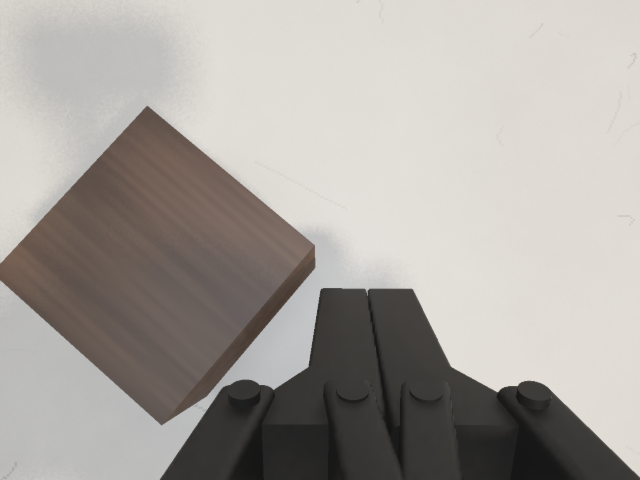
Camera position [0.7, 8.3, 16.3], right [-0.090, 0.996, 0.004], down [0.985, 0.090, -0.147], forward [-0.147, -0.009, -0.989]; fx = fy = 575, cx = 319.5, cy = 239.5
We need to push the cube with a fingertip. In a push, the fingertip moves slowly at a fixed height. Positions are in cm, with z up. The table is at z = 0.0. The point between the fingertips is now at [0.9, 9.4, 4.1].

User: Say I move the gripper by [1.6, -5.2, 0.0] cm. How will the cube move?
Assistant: It slides, and turns clockwise by about 30° (seen from above).

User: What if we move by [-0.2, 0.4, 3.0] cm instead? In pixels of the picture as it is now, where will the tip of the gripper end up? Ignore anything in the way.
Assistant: [405, 330]

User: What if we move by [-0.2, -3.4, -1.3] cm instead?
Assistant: [215, 313]
